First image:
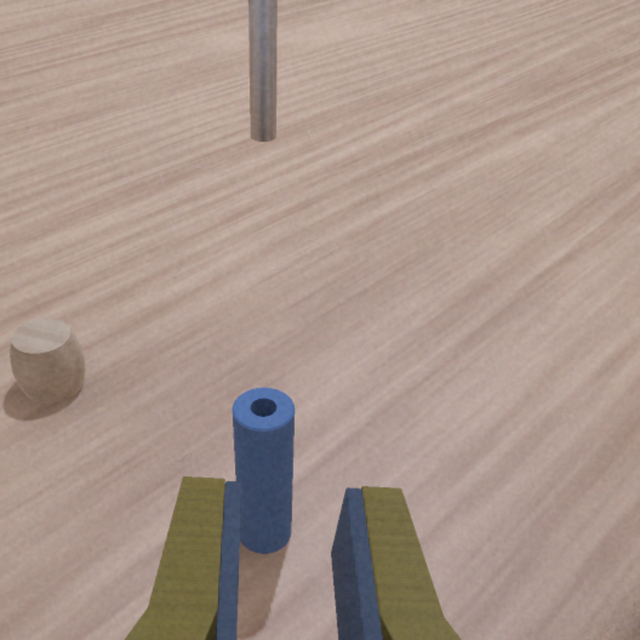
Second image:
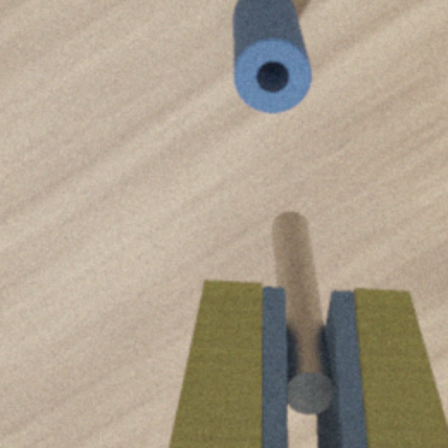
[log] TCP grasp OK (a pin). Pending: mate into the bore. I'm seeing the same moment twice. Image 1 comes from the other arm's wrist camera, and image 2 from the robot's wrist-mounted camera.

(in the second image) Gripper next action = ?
It's lined up and straight, so push it straight in.
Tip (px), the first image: (263, 136)
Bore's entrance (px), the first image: (263, 407)
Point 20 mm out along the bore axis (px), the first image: (262, 335)
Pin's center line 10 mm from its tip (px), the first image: (263, 73)
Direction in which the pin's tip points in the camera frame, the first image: [-0.04, 0.76, 0.65]
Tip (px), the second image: (290, 227)
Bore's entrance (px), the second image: (272, 76)
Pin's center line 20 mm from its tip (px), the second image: (300, 315)
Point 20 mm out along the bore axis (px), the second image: (277, 114)
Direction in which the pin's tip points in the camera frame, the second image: [-0.09, -0.33, 0.94]
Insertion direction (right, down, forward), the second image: [-0.09, -0.33, 0.94]
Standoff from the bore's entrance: 61.6 mm
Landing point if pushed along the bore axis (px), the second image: (270, 75)
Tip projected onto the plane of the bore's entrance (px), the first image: (265, 407)
